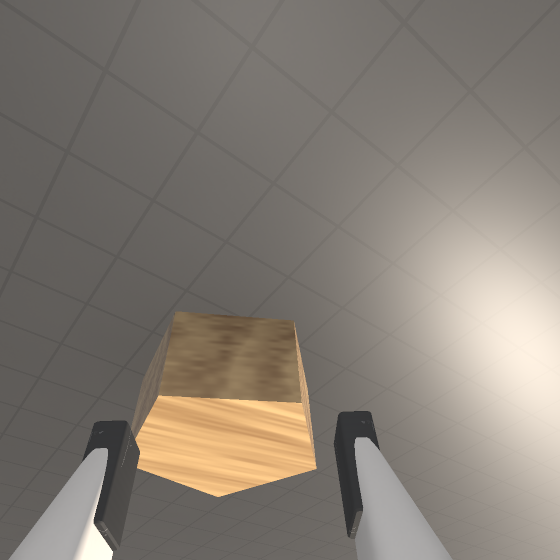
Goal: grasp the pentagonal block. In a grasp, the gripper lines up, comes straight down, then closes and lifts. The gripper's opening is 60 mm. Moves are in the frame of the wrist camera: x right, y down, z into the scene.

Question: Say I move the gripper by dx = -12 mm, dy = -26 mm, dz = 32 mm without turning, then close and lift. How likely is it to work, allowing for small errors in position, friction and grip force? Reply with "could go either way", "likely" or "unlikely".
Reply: could go either way

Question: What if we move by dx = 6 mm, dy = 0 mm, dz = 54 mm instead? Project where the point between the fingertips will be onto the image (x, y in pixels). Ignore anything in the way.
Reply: (263, 387)

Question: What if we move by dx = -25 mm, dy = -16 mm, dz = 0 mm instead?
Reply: (152, 379)

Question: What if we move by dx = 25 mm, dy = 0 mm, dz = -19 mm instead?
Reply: (326, 458)

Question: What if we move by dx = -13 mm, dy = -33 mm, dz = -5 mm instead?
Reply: (190, 322)

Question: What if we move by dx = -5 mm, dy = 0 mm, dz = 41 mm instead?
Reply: (233, 396)
